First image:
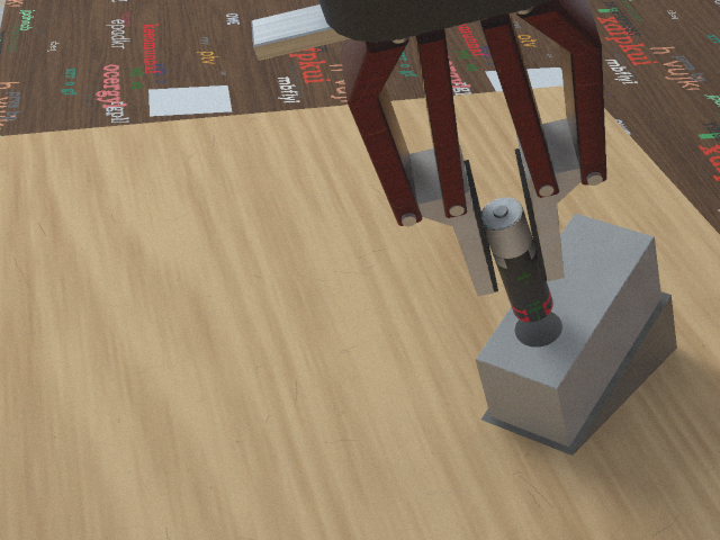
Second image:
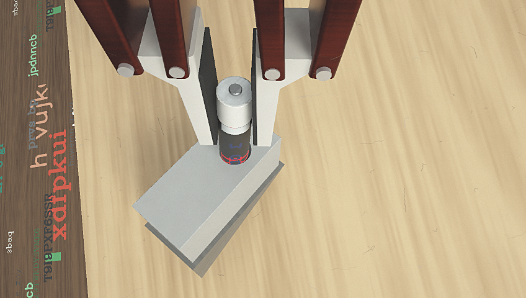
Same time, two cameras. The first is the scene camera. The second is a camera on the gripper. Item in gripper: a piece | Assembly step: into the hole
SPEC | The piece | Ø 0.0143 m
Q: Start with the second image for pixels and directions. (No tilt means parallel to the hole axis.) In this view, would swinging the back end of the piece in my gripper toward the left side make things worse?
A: No

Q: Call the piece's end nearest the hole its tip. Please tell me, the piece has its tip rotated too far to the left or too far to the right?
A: Too far to the left.

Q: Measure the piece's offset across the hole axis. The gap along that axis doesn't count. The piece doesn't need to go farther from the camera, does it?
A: Yes, it does.

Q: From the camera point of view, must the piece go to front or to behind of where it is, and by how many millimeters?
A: To behind, 5 mm

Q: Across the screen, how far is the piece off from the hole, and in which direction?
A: 1 mm to the left
